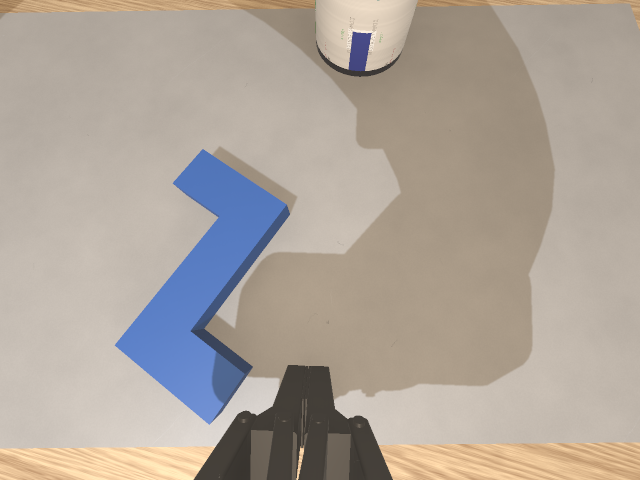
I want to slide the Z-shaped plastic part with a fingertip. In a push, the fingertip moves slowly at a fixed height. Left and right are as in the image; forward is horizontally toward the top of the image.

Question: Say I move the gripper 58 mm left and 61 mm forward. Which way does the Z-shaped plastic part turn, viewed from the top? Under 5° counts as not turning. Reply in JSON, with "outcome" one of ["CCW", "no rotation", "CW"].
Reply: {"outcome": "no rotation"}

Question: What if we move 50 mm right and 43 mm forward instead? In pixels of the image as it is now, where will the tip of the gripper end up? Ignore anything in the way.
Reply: (396, 303)

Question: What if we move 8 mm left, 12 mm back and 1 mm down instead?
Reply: (293, 411)

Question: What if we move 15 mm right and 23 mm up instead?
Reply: (337, 400)

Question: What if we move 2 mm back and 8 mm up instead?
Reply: (306, 396)
